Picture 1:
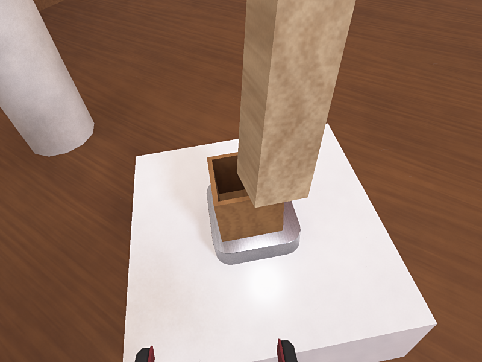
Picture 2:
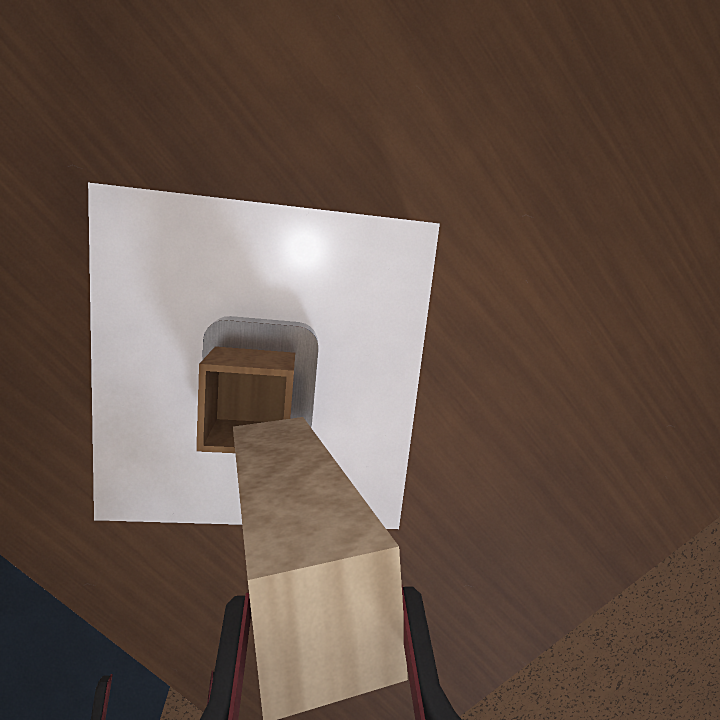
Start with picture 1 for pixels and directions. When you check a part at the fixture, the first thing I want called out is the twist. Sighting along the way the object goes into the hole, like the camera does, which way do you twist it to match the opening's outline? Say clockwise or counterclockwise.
clockwise

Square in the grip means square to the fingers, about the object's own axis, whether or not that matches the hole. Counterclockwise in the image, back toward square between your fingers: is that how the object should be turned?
No

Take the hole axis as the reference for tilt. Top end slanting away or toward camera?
away

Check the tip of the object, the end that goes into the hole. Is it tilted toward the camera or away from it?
Toward the camera

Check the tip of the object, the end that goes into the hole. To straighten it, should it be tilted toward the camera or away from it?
Away from it

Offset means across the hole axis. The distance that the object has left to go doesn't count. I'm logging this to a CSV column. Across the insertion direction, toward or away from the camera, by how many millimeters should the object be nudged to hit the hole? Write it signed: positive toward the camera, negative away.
-13.3

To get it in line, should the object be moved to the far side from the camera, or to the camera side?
To the far side from the camera, 13.3 mm.

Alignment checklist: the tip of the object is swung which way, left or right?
left

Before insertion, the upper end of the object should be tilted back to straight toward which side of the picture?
Left

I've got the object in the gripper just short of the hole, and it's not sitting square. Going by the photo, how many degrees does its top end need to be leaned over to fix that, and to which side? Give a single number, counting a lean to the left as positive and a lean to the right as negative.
8°

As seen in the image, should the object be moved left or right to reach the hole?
Left

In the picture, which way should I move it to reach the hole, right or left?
left
